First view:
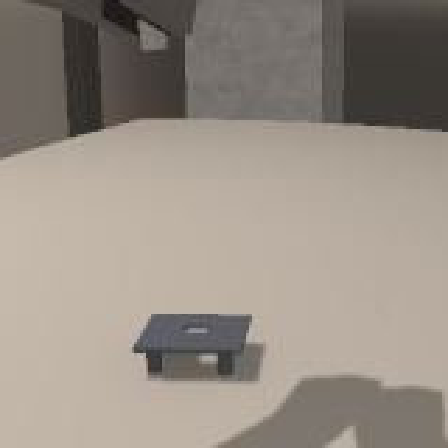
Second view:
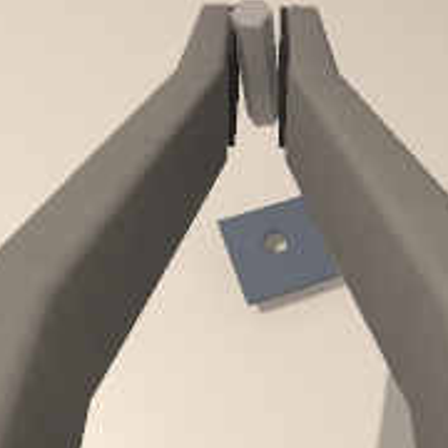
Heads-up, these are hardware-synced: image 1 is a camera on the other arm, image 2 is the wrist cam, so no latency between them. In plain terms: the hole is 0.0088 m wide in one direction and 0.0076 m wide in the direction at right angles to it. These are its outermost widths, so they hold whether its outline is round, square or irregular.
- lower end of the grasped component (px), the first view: [155, 49]
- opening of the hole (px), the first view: [197, 327]
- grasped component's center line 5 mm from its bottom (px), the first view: [152, 32]
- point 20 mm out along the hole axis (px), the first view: [195, 266]
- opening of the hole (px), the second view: [275, 241]
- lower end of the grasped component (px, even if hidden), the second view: [265, 114]
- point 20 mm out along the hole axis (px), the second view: [277, 213]
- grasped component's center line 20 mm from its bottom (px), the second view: [257, 57]
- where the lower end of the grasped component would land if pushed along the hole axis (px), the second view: [261, 269]
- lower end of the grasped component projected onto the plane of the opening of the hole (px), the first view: [166, 335]

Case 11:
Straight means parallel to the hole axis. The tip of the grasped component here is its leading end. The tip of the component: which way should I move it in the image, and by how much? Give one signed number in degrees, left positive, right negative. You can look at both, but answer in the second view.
5°

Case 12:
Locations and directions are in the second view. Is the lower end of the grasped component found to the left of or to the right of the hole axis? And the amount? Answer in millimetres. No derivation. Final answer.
4.6 mm left

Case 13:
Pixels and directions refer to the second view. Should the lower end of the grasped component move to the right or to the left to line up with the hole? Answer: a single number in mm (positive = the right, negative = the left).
4.6

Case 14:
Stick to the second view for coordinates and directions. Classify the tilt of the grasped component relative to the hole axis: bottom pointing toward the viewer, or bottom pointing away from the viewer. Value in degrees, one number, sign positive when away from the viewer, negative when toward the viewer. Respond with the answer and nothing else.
2

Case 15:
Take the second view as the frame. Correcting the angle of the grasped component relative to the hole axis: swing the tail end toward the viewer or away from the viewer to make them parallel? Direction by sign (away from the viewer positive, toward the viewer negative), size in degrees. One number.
2

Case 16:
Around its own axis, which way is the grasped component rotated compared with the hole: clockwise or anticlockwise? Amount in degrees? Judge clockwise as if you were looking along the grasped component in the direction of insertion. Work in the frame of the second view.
Can't tell exactly from this view: somewhere between 40° clockwise and 11° clockwise. A closer look or another angle would help.

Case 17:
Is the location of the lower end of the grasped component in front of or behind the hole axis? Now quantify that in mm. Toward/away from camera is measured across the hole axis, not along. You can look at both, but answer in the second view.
11.0 mm in front

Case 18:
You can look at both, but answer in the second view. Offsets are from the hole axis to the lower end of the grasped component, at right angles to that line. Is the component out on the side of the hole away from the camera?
No
